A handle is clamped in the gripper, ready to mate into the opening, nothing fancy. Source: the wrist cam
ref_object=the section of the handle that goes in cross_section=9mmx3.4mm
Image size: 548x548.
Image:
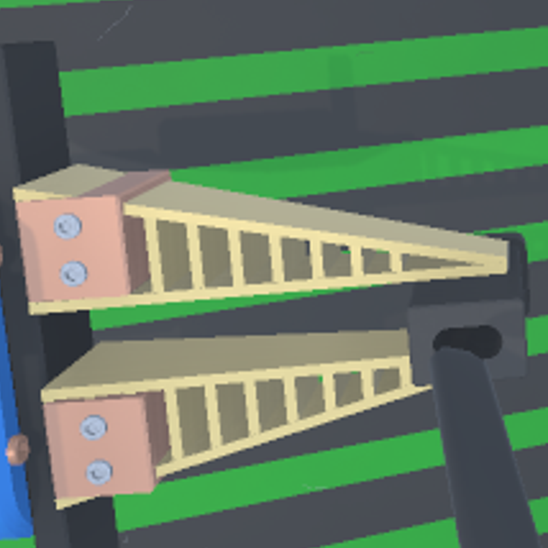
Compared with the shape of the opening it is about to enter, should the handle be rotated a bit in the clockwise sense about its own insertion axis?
No
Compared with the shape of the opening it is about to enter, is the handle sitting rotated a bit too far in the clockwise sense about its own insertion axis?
Yes
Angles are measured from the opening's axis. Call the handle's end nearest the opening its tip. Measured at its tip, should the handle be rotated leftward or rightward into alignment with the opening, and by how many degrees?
Rightward, 8°
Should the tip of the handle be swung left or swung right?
It should be swung right.
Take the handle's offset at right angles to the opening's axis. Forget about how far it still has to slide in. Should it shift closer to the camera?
No
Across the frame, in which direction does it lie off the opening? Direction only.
left
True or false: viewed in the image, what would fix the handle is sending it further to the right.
True
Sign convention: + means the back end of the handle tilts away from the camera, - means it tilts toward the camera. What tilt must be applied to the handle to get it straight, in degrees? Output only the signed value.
-4
